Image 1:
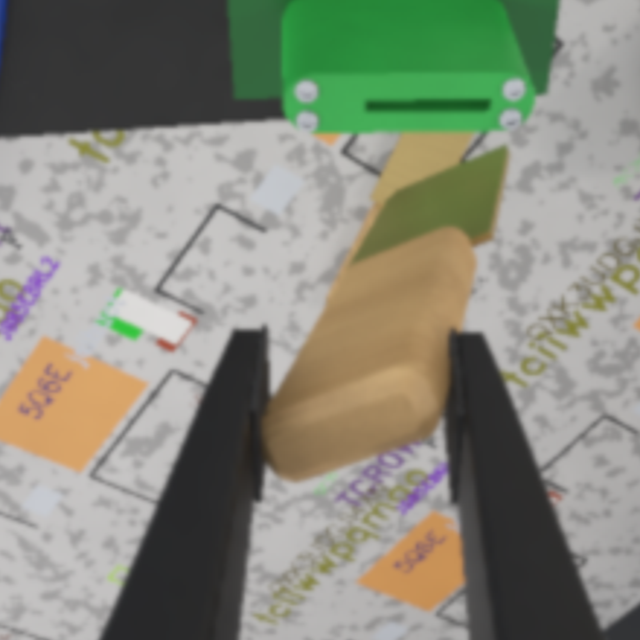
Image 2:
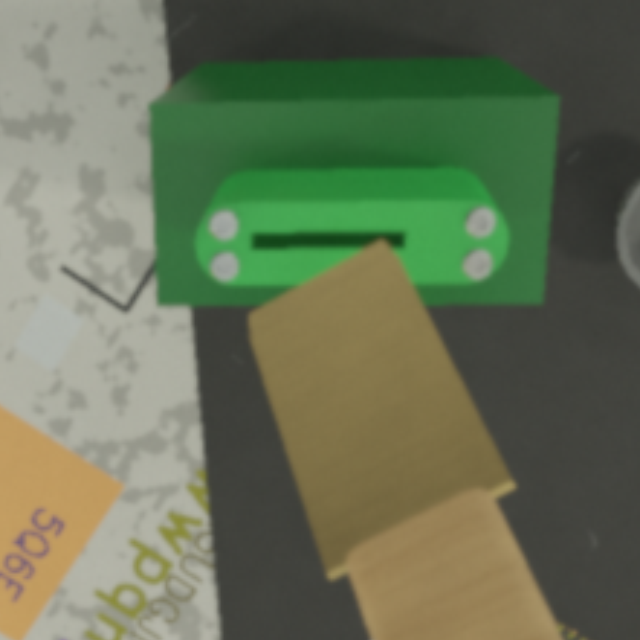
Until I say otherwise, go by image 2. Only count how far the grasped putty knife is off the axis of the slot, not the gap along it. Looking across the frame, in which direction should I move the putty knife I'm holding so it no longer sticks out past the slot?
To the right.
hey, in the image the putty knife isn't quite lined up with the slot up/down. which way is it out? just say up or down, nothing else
down
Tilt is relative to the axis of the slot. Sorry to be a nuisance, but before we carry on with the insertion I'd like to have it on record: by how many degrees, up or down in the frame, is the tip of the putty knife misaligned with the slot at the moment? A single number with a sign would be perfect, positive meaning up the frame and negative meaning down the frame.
+17°
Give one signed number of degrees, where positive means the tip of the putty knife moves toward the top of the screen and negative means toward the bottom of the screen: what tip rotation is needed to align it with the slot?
-17
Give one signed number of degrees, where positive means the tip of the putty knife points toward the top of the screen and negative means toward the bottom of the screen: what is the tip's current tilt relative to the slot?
17
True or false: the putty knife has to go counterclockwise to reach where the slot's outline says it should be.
False.
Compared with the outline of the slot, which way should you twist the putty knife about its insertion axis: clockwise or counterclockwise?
Twist it clockwise.
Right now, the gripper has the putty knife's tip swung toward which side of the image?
Left
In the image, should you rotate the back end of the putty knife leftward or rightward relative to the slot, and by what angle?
Leftward, 13°
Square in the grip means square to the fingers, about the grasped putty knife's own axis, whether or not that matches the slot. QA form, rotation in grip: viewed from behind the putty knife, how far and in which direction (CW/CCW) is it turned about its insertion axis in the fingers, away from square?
26° CCW
